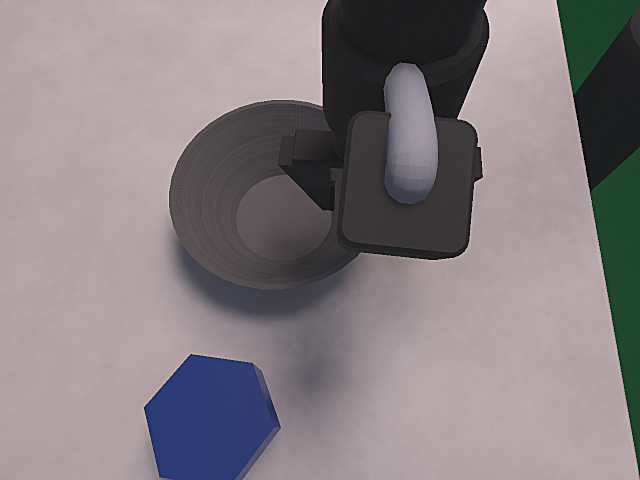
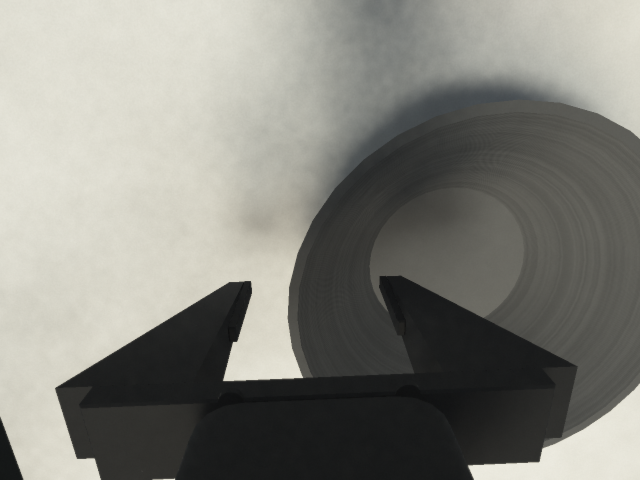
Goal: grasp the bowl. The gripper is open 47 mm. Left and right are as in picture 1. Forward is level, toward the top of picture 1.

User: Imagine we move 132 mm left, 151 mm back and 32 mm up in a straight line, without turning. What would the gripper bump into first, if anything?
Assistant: Nothing
